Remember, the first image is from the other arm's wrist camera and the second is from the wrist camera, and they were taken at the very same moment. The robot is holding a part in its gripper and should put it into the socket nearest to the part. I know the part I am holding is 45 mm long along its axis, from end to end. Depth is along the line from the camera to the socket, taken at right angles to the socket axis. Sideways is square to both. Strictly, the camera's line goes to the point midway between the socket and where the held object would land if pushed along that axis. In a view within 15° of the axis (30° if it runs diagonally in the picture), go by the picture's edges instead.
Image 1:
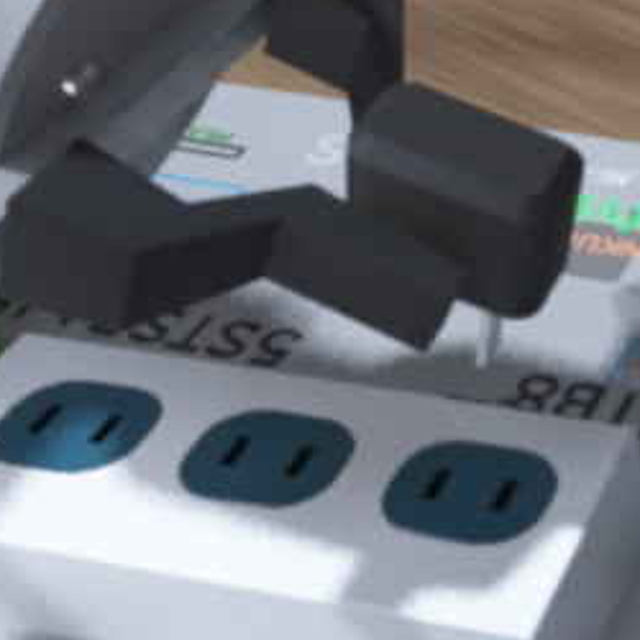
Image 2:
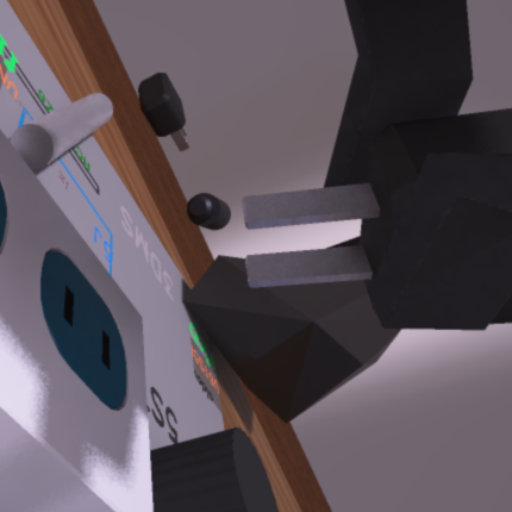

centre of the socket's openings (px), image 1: (470, 489)
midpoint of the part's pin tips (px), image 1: (450, 341)
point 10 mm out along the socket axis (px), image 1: (458, 449)
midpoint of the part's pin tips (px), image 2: (245, 243)
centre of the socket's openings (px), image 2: (88, 328)
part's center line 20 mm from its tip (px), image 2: (380, 231)
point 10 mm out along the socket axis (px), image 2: (140, 309)
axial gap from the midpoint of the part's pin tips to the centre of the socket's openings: 29.0 mm
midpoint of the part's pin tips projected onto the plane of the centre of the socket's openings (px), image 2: (88, 303)
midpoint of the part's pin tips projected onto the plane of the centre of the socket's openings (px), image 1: (485, 465)

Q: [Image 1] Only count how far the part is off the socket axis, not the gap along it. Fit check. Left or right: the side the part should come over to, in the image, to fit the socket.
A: Left

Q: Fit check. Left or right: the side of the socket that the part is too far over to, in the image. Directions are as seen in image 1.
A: Right

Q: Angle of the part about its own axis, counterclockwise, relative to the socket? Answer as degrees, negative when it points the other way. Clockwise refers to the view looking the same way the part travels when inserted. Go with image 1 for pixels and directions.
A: 0

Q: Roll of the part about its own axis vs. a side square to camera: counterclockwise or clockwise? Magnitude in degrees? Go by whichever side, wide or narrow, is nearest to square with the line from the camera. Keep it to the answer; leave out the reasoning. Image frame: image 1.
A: clockwise, 20°

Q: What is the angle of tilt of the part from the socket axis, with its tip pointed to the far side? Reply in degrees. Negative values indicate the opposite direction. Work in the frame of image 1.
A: 14

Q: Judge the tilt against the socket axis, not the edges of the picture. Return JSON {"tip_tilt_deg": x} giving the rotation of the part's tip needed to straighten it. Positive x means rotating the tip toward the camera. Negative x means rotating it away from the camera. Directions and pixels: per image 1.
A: {"tip_tilt_deg": 14}

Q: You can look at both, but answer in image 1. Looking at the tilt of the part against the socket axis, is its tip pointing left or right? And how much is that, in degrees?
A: left, 13°

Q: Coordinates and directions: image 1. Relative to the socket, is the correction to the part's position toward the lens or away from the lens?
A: Toward the lens

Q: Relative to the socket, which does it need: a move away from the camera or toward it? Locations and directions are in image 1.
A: toward
